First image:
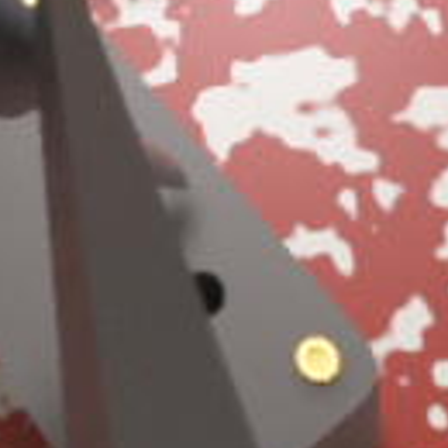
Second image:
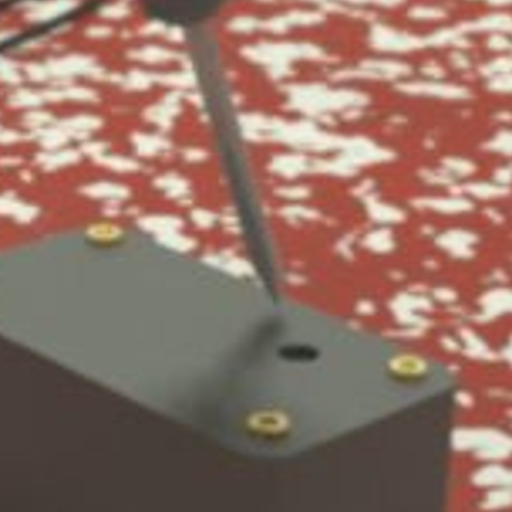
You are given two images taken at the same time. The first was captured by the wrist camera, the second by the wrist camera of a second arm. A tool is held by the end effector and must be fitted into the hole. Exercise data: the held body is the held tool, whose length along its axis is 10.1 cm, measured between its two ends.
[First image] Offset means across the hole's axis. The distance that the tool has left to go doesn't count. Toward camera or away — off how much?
11.3 mm away from the camera.
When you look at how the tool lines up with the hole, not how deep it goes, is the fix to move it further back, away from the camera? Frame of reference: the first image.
No
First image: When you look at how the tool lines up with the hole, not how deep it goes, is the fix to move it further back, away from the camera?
No
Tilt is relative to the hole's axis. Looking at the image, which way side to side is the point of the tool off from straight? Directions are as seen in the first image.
Right
